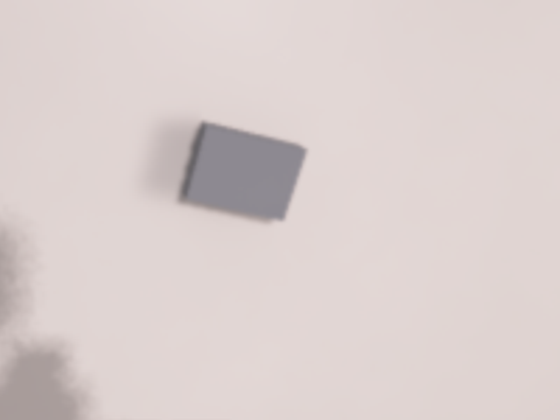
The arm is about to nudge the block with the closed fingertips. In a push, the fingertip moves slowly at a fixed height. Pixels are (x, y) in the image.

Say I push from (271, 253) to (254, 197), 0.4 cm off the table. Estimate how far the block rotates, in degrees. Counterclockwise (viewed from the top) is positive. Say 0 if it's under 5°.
14
